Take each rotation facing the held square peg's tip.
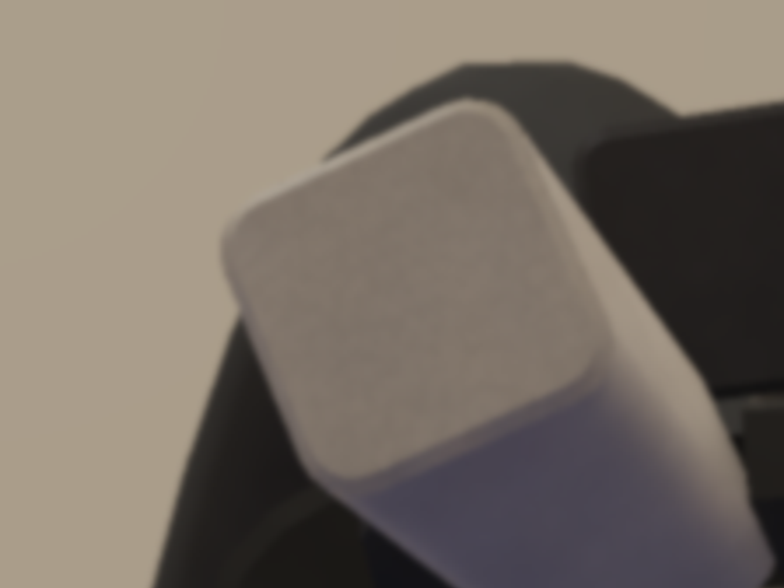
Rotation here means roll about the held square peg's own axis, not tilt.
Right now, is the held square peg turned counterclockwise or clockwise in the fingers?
Counterclockwise
